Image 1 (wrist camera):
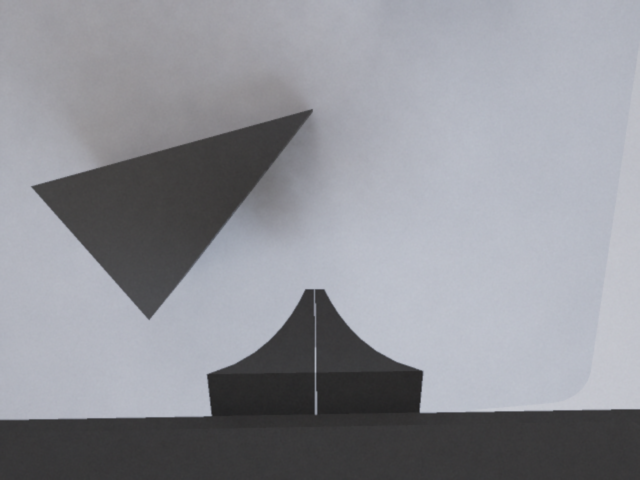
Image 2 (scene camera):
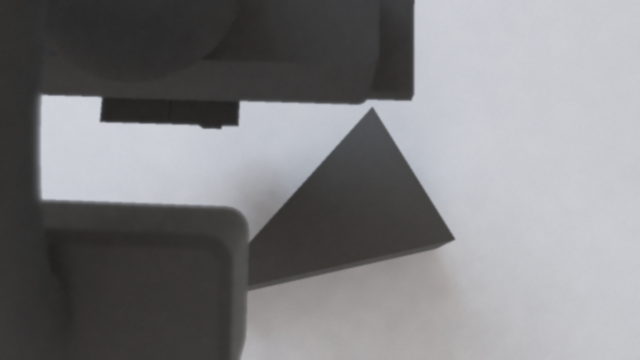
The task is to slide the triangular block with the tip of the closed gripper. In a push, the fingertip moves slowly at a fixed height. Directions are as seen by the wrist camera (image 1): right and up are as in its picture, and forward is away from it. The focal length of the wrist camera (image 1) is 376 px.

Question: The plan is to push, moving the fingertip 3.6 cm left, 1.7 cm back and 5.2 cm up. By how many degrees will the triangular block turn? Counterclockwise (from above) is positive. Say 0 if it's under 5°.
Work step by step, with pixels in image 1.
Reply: The push goes from (314, 298) to (182, 119).
In image 1, it goes mostly up.
The center of mass is at (182, 198). Projected to the push's height, it's at (167, 207).
The push's line passes right of the center of mass.
Pushing up, right of the center of mass, turns it counterclockwise.
Answer: 43

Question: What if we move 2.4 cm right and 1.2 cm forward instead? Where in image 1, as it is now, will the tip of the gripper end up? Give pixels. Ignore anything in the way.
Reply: (383, 293)
